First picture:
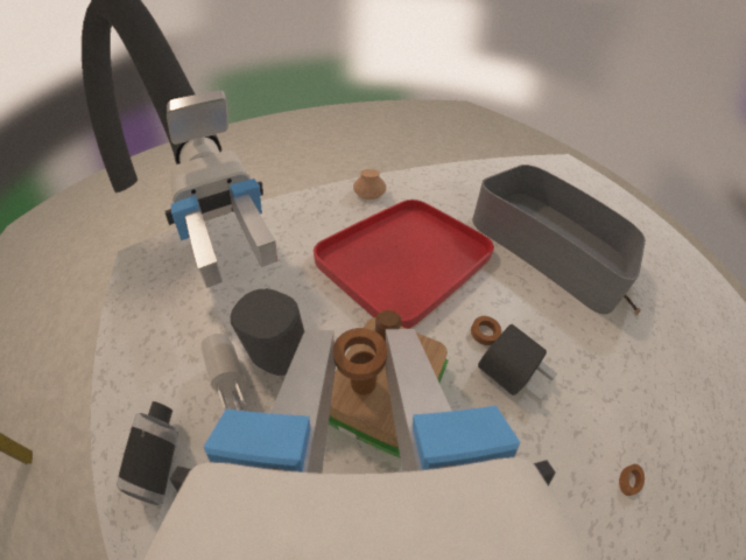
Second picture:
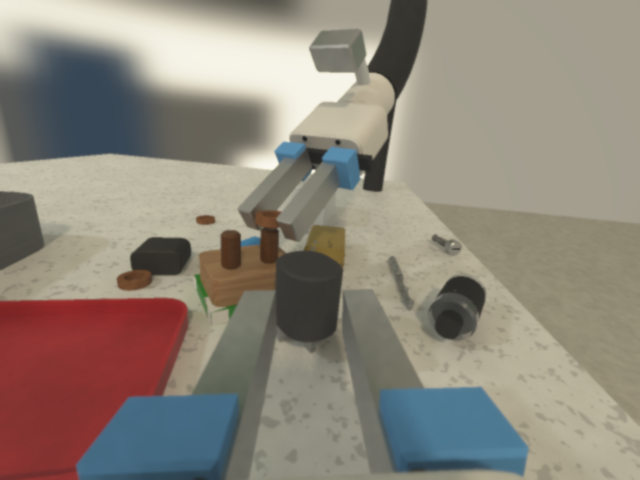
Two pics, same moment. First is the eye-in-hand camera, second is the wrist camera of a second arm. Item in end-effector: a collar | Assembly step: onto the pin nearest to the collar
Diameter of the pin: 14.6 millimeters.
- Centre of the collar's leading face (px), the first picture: [360, 357]
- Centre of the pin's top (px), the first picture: [363, 361]
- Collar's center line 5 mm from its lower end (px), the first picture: [360, 351]
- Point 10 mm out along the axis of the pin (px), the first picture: [363, 351]
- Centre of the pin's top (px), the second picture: [269, 228]
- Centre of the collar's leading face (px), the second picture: [271, 223]
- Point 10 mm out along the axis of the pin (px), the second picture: [270, 215]
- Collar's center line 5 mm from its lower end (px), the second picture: [271, 216]
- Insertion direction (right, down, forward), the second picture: [-0.08, 0.94, 0.33]
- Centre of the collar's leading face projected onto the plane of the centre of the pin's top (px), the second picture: [271, 228]
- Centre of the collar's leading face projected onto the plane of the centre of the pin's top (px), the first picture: [360, 361]
